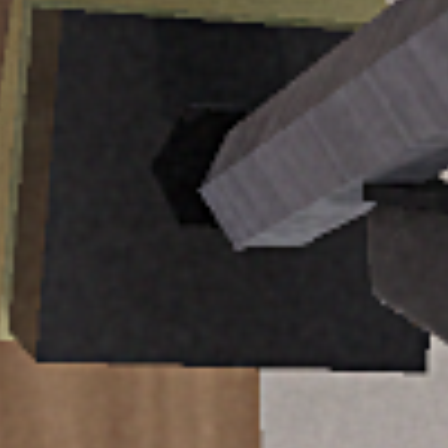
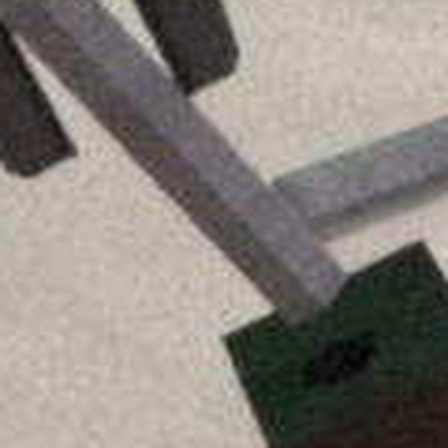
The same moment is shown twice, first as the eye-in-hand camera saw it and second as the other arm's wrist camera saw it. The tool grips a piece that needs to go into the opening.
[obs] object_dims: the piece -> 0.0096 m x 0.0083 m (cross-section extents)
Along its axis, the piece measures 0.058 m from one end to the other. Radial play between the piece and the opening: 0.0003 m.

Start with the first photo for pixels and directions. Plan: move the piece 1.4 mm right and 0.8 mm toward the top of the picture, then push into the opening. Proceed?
Not yet. That move goes the wrong way. Swing the piece's back end 14° toward the bottom of the picture, pivoting on its tip. Roll it 4° clockwise, as seen from its back end. Shift the piece 1.4 mm left and 0.8 mm toward the top of the picture. Then slide it straight in.
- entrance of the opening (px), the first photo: (220, 168)
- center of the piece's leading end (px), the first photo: (264, 188)
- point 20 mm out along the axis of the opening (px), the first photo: (289, 191)
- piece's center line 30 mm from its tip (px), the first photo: (399, 101)
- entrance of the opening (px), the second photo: (339, 359)
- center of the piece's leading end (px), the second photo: (313, 292)
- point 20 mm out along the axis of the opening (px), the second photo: (263, 209)
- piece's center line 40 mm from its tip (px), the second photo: (65, 25)
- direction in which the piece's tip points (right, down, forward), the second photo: [0.54, 0.63, 0.56]
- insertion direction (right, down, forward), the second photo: [0.33, 0.76, 0.56]
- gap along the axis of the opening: 7.9 mm
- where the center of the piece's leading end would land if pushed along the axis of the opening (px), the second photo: (342, 350)
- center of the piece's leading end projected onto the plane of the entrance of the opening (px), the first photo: (238, 179)

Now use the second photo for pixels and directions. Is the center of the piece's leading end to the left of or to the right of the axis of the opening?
right

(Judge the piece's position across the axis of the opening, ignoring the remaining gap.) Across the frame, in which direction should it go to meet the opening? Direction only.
left
